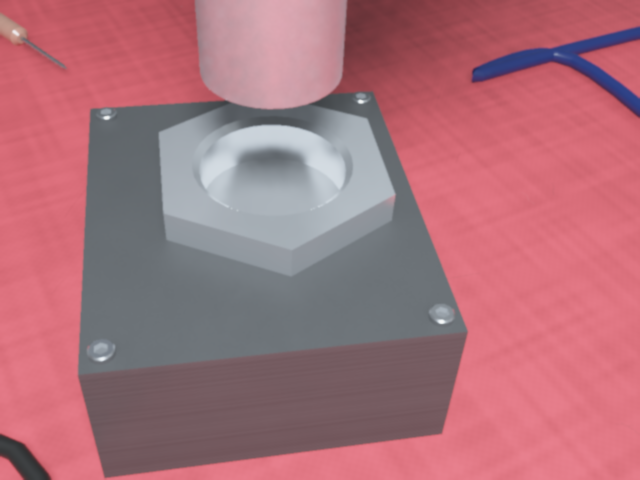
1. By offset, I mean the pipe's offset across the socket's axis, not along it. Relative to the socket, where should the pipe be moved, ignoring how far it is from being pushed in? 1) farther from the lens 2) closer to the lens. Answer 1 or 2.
2

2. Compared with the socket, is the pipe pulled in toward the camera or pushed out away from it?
Pushed out

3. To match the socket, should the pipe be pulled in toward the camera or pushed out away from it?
Pulled in
